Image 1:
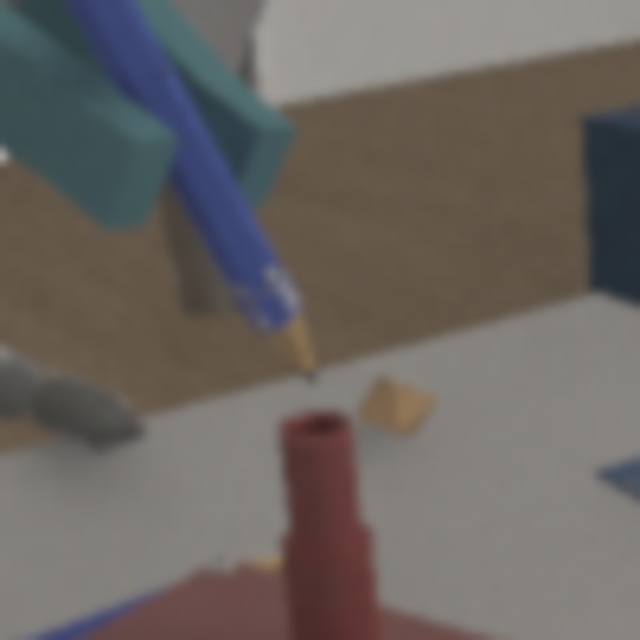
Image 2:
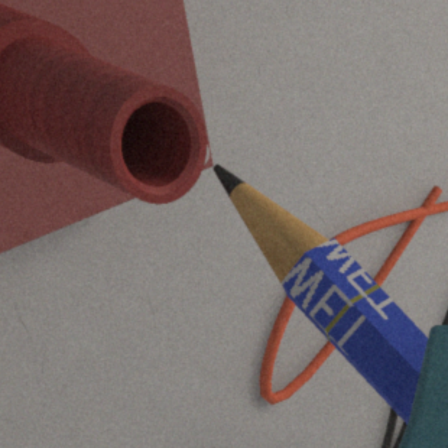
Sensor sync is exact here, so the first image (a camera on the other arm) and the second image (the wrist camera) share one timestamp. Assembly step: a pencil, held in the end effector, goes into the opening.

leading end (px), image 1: (314, 383)
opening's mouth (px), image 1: (314, 423)
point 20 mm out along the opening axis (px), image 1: (304, 326)
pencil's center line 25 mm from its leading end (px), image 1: (260, 285)
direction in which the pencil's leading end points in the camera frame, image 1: [0.44, 0.76, 0.48]
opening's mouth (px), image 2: (161, 147)
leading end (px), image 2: (216, 167)
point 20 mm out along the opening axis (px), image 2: (275, 198)
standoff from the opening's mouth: 9 mm
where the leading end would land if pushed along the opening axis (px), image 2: (169, 146)
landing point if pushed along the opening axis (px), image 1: (319, 425)
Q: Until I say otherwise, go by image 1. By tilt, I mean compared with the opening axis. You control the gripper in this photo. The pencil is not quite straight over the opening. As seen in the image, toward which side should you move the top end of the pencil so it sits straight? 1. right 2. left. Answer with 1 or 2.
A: 1
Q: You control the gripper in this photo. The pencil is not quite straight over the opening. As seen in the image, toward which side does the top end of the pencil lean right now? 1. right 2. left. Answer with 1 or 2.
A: 2
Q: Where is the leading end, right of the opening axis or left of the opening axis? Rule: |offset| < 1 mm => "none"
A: none
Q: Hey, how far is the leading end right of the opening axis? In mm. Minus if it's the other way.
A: 1
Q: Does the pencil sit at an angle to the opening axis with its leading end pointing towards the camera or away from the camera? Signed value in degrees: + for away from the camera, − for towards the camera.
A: 17
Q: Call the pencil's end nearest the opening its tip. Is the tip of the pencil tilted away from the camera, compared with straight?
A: Yes
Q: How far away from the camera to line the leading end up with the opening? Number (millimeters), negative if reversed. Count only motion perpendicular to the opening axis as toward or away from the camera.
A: 1
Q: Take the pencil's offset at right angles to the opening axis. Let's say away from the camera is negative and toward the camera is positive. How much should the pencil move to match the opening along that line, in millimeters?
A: -1 mm
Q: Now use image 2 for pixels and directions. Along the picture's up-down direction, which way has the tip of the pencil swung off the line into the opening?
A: Upward
